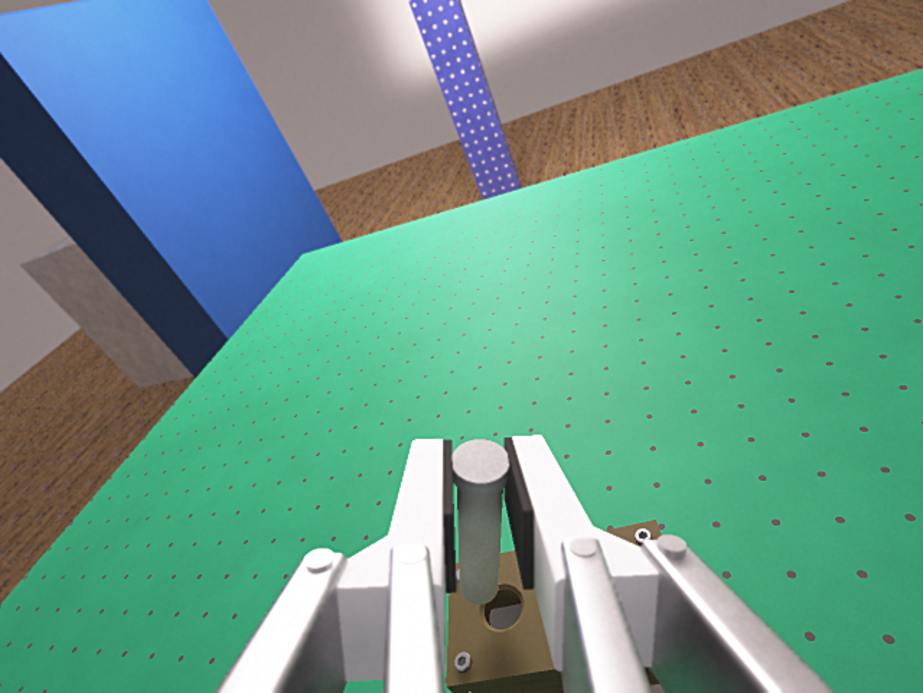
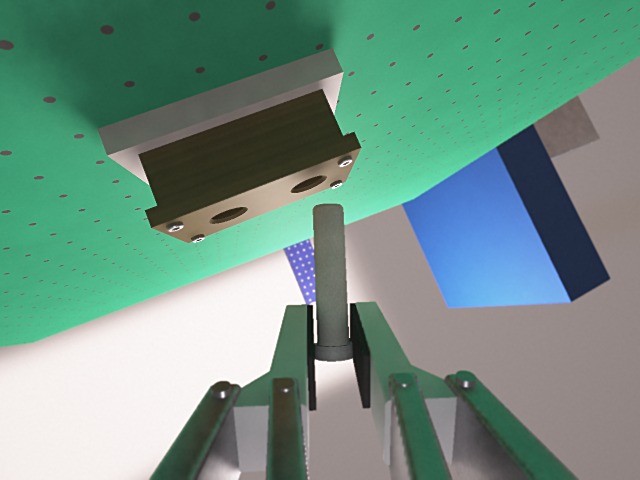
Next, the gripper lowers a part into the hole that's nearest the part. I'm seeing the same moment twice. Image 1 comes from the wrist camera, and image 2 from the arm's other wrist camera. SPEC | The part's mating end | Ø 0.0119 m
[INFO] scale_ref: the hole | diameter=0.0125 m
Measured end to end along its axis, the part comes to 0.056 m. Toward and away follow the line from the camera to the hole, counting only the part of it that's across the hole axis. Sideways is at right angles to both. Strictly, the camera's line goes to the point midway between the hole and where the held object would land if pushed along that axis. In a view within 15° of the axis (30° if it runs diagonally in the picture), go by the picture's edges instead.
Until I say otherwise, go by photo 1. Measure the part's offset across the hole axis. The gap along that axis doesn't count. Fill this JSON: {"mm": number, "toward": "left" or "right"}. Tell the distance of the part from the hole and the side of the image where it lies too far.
{"mm": 2.4, "toward": "left"}
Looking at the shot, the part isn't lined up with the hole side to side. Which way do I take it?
Right
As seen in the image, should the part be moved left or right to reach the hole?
Right
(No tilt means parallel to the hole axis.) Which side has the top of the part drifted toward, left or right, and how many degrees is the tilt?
Right, 18°
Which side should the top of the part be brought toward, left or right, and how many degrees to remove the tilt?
Left, 18°
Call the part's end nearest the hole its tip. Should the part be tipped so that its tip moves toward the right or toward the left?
Its tip should move toward the right.
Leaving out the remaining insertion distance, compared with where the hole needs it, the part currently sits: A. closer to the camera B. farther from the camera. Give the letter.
B
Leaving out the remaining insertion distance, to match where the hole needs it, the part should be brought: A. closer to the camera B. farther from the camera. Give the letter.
A
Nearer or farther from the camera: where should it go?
nearer
